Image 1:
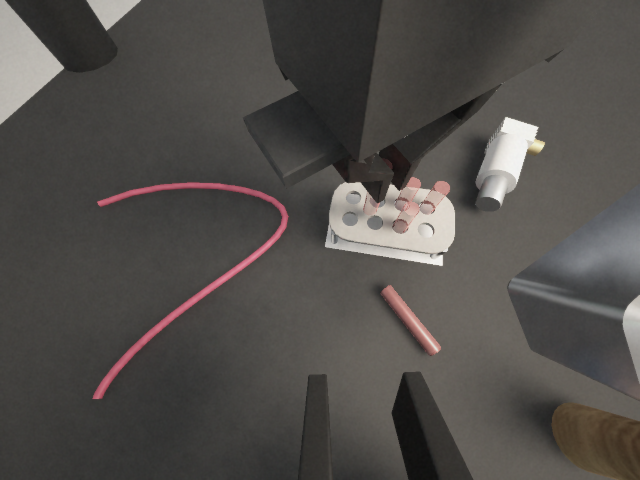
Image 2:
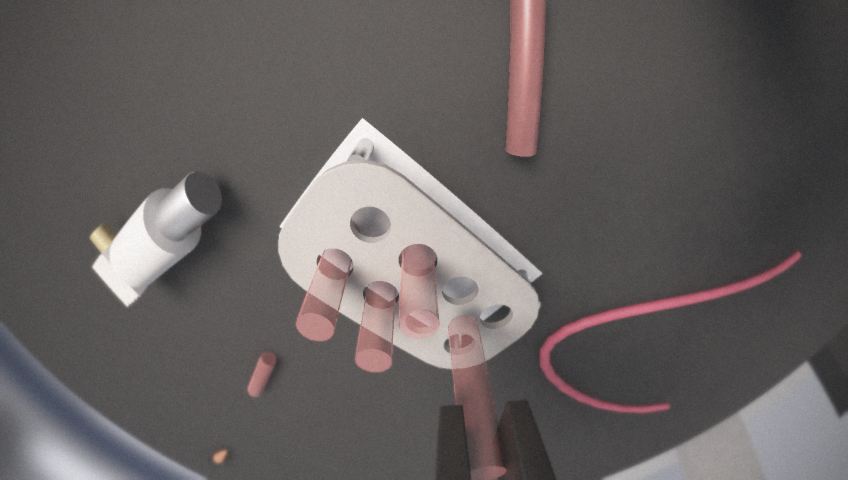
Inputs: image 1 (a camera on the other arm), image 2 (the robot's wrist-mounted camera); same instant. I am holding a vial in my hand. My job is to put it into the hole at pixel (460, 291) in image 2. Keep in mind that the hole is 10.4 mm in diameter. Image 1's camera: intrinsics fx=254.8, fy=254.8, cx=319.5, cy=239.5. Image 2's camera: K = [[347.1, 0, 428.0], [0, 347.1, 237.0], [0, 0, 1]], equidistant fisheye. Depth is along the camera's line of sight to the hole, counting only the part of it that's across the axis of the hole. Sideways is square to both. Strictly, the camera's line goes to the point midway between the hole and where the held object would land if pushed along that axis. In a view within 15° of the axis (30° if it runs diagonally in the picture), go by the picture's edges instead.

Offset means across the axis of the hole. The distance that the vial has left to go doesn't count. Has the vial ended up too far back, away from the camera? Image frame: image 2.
Yes
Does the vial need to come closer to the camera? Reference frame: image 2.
Yes.
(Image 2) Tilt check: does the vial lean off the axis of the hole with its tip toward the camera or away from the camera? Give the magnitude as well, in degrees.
0°
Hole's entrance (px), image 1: [375, 222]
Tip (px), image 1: [369, 209]
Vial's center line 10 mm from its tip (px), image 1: [372, 202]
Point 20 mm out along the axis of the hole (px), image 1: [380, 207]
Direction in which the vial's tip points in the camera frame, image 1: [0.04, 0.35, 0.94]
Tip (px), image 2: [462, 325]
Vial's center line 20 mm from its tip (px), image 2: [471, 382]
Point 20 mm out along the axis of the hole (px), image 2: [468, 343]
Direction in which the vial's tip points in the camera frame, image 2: [-0.03, -0.50, 0.86]
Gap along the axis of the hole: 6.9 mm
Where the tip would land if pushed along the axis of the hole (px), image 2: [460, 308]
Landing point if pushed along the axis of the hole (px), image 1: [368, 214]
